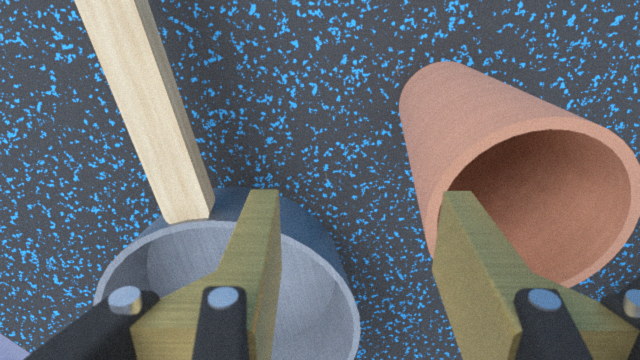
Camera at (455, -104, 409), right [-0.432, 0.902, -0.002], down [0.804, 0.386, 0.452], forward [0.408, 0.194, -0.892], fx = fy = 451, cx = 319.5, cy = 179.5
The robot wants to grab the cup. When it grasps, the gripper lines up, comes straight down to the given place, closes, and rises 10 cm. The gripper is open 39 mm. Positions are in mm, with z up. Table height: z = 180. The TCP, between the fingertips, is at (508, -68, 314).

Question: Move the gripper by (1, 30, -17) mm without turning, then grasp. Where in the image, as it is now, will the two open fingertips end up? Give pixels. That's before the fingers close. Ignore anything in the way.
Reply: (376, 239) and (508, 240)

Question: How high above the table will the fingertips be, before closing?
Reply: 117 mm

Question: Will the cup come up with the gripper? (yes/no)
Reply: no
